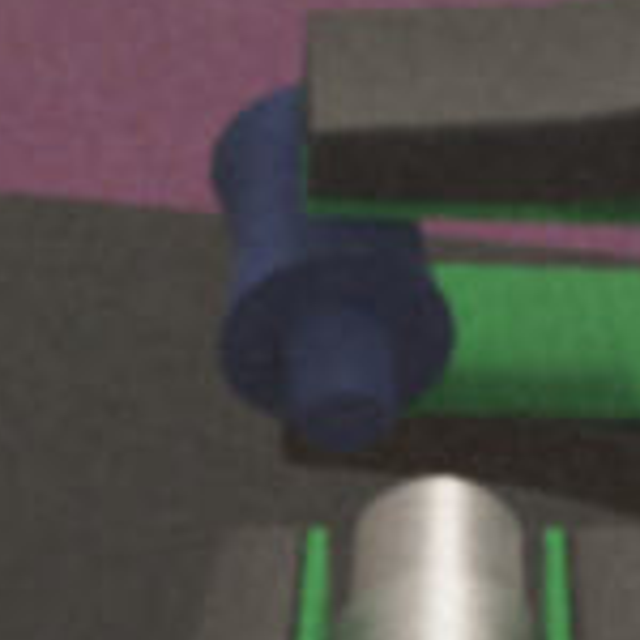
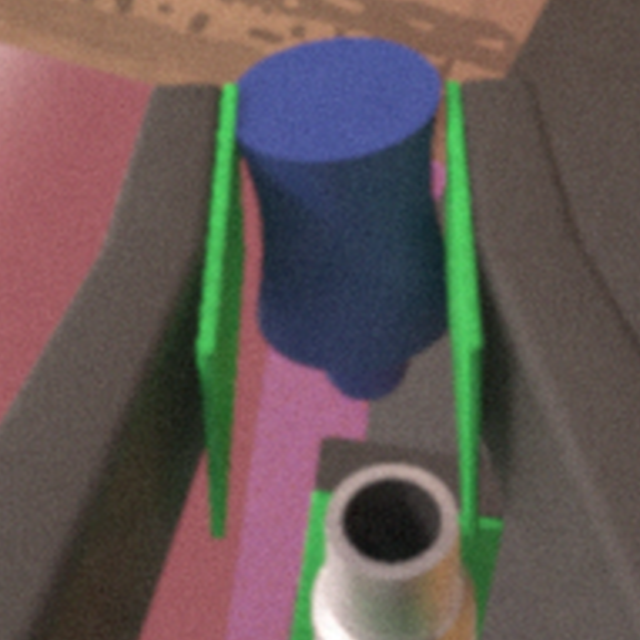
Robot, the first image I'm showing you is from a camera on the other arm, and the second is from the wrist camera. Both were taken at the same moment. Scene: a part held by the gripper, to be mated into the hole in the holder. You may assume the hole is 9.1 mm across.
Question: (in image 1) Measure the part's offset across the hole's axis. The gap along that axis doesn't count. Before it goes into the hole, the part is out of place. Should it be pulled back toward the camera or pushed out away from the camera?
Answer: Pushed out
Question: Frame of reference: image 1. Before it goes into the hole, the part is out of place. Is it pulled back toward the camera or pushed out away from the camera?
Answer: Pulled back
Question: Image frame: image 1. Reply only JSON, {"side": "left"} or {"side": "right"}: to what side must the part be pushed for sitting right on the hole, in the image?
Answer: {"side": "right"}
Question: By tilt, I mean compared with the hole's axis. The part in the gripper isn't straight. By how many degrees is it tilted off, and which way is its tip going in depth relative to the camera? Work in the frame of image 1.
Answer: 5°, tip away from the camera
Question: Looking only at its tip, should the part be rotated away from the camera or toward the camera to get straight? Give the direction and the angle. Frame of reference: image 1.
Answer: Toward the camera, 5°
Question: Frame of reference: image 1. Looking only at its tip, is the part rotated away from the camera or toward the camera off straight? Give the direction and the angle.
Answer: Away from the camera, 5°
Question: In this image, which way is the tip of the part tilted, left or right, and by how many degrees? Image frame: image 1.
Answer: Right, 7 degrees
